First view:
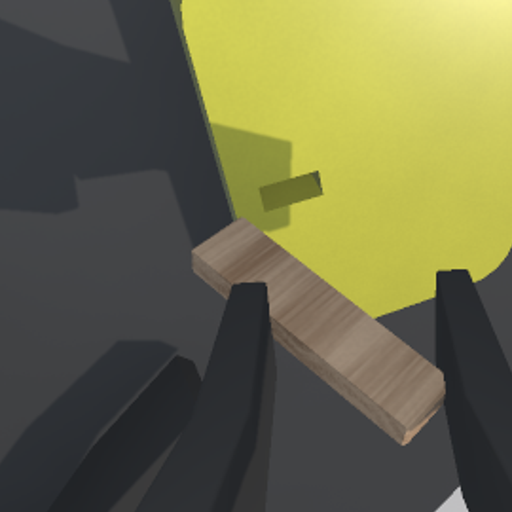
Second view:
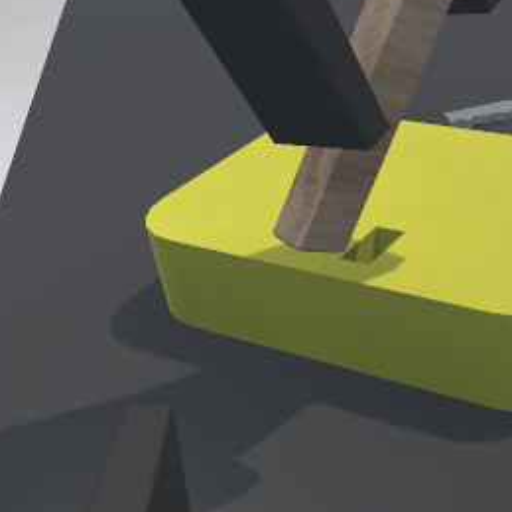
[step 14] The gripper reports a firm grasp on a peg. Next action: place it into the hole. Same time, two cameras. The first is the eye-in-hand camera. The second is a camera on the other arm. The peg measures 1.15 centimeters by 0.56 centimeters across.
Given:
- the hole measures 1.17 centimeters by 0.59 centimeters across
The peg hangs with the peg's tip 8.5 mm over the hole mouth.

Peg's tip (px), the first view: [215, 241]
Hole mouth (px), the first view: [291, 191]
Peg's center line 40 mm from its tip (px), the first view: [388, 381]
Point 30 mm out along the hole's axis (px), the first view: [340, 289]
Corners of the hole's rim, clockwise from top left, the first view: [258, 187], [318, 170], [323, 194], [264, 212]
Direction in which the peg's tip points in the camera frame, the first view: [-0.78, -0.55, 0.32]
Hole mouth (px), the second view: [372, 245]
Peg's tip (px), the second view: [308, 245]
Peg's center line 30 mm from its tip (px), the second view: [385, 59]
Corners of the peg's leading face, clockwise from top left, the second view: [276, 237], [318, 240], [338, 253], [298, 251]
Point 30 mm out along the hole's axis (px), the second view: [348, 72]
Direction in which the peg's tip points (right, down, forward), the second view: [-0.41, 0.88, 0.25]
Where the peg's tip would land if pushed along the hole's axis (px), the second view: [317, 292]
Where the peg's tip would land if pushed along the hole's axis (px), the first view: [207, 215]
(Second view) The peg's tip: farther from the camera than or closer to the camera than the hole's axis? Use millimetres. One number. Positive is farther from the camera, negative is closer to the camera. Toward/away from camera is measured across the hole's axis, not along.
-12.6
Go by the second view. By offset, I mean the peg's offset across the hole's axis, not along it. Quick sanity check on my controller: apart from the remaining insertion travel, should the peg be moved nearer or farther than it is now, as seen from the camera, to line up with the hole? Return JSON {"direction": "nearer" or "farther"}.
{"direction": "farther"}
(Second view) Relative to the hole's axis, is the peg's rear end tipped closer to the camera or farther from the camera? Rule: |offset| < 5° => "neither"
Farther
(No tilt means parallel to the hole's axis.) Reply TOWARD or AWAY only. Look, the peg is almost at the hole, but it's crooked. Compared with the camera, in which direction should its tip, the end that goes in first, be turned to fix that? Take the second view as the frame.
AWAY
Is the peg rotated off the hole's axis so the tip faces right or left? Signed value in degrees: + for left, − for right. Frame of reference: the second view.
31
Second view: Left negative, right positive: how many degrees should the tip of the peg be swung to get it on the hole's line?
31°
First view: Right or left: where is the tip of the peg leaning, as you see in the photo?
left
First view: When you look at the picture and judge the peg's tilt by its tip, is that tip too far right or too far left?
The tip is too far left.
